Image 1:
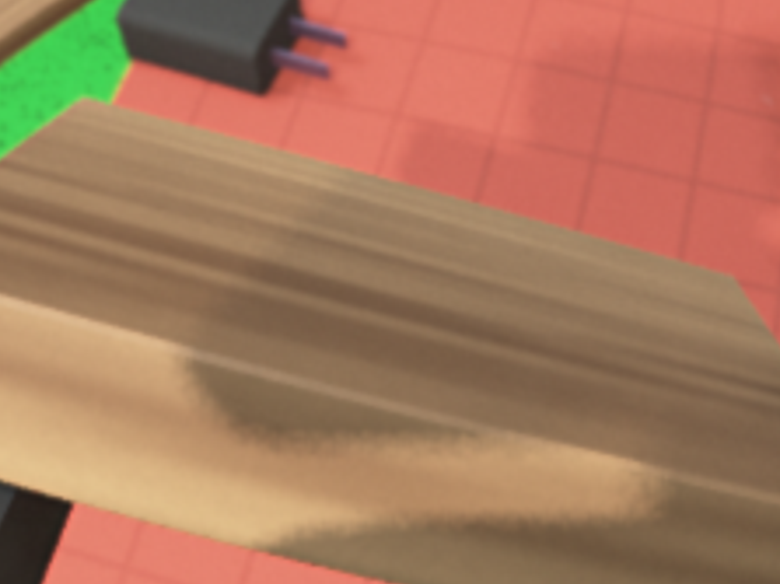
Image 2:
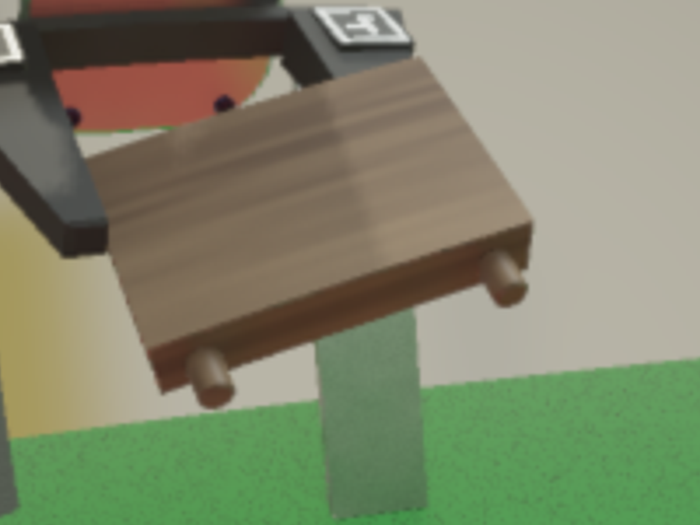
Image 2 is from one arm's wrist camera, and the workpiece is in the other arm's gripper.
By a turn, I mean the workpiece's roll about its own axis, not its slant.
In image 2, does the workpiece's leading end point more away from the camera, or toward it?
toward
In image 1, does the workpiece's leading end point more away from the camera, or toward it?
away
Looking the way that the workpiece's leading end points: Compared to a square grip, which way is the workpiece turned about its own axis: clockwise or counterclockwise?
clockwise
